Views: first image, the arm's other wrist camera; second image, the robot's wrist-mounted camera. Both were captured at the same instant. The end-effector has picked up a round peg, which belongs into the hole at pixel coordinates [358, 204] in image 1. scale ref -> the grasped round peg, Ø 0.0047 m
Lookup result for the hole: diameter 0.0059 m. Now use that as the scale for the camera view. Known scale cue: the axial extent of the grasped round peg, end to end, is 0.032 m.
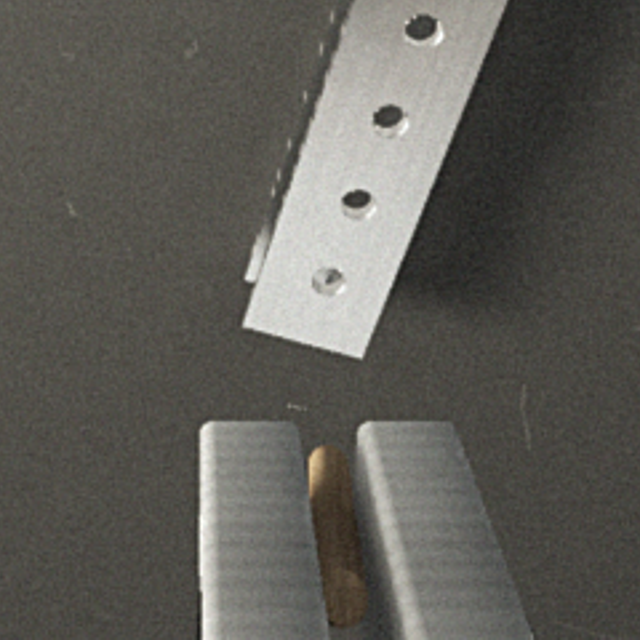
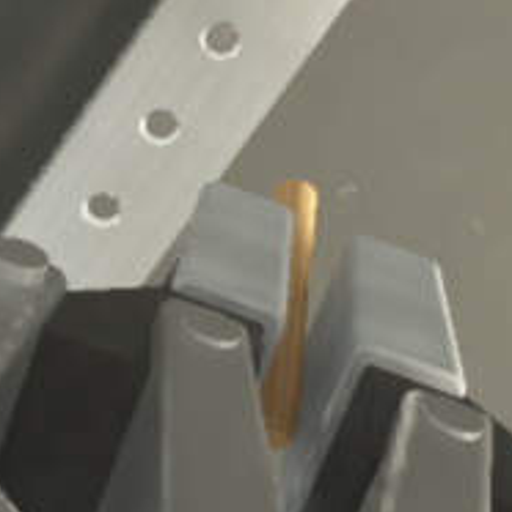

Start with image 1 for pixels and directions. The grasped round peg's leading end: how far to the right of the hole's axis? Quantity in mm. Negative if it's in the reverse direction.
-8.8
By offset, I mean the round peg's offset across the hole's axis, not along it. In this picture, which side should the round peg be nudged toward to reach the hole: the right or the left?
It should be nudged toward the right.
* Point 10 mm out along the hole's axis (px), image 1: (363, 235)
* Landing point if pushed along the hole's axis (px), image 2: (272, 65)
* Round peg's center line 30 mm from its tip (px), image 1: (339, 589)
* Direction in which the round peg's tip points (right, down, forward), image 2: [0.14, -0.65, 0.75]
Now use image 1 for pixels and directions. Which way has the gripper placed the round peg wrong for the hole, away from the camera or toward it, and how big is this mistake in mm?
Toward the camera, 2.5 mm.
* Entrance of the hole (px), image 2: (221, 41)
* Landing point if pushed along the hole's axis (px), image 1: (308, 197)
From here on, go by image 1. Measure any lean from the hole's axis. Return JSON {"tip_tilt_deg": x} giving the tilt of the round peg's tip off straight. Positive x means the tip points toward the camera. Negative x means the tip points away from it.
{"tip_tilt_deg": -27.4}
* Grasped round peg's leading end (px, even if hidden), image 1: (328, 464)
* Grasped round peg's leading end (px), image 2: (294, 190)
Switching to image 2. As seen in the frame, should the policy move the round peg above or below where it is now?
Above
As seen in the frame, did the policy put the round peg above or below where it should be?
Below
